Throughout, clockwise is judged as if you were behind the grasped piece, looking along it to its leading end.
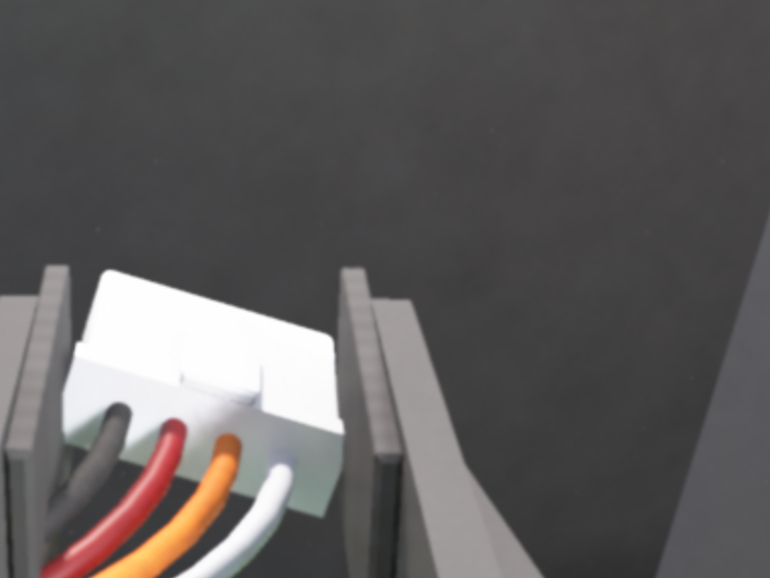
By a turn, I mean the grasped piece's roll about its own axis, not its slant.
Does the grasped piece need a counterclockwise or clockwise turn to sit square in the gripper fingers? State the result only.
counterclockwise
